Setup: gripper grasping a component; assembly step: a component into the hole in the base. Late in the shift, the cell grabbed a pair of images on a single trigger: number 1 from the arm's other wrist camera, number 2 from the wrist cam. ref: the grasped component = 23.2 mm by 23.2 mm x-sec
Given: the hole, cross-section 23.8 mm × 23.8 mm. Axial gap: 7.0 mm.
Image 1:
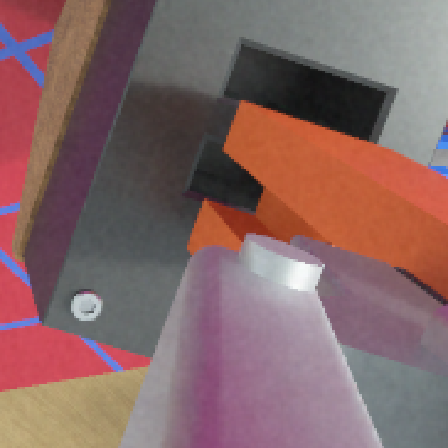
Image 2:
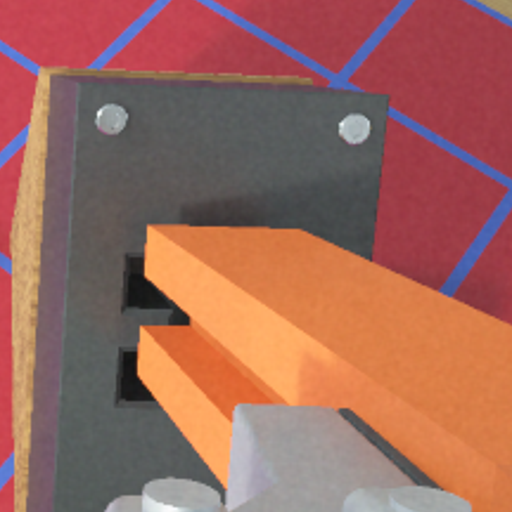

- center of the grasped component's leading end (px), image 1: (286, 197)
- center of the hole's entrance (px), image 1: (289, 142)
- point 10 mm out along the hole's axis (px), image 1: (311, 155)
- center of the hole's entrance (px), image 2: (200, 333)
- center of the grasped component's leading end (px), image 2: (215, 300)
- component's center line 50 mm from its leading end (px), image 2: (358, 411)
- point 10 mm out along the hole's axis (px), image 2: (216, 351)
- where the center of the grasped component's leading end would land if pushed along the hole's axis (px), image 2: (203, 289)
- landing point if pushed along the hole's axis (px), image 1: (272, 186)
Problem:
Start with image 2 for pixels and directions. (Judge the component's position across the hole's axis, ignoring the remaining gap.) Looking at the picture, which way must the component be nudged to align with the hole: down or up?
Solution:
Down
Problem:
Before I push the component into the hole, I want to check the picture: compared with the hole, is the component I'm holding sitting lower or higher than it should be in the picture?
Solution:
higher
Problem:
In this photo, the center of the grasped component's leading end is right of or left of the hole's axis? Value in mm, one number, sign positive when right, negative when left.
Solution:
0
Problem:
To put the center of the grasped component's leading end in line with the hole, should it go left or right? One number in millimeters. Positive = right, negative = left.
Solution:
0
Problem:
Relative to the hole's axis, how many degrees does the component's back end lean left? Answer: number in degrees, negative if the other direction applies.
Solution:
-2.8
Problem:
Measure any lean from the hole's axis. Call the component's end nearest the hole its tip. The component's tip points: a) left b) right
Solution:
a
